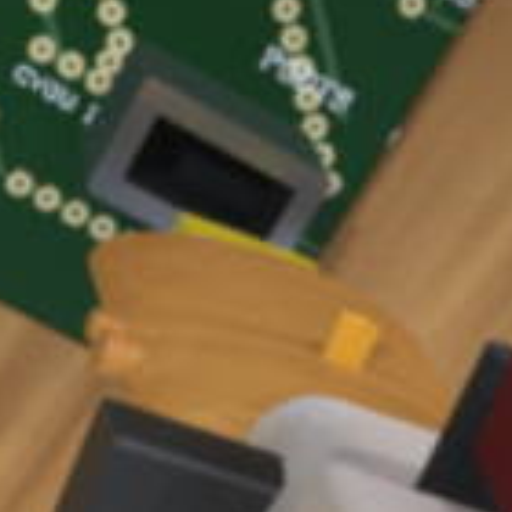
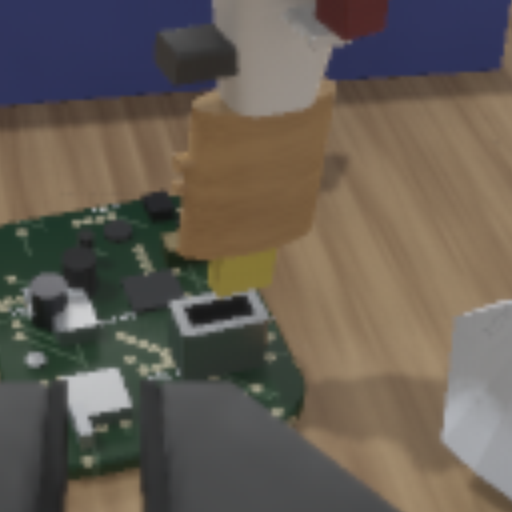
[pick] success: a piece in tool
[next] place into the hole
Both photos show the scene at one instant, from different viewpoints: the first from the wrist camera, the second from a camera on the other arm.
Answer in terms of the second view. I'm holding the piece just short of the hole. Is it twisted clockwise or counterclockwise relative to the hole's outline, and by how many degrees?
Counterclockwise, 7 degrees.
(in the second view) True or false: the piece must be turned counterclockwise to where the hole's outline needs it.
False
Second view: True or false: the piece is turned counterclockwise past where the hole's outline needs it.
True
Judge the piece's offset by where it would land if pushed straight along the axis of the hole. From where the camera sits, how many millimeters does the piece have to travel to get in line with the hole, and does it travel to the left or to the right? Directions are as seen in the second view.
3.2 mm, to the left
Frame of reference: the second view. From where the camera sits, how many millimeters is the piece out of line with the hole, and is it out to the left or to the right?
3.2 mm, to the right
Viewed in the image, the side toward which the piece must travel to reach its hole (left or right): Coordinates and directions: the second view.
Left
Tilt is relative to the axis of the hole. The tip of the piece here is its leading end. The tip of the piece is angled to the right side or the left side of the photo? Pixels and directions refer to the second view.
It is angled to the left side.
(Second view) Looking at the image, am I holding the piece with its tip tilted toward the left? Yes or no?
Yes
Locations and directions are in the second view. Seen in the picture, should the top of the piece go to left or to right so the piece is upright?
left
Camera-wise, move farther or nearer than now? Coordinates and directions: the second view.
Farther
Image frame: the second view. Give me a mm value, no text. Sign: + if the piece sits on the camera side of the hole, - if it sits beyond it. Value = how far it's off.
1.2
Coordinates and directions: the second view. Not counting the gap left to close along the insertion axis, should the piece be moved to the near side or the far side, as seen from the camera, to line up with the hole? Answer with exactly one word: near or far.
far
